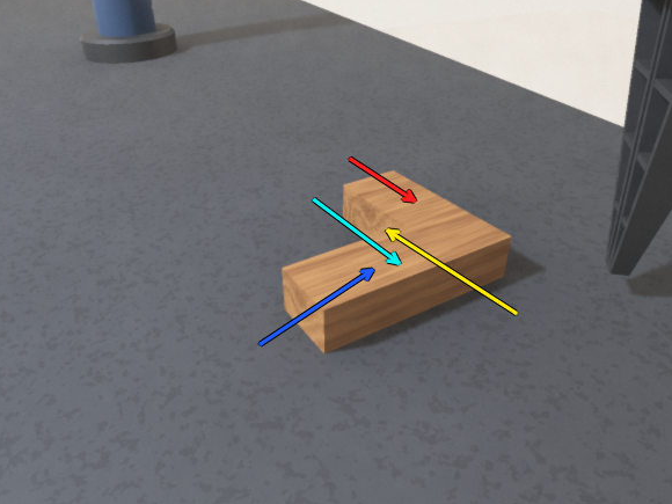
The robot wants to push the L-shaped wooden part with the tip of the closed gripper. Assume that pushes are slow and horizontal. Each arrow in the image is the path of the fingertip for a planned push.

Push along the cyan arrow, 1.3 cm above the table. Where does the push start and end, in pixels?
From (314, 199) to (398, 262)

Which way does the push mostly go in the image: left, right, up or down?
right

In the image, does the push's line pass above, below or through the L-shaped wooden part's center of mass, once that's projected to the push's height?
Below it

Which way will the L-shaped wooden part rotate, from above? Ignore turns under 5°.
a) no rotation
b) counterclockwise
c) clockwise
b
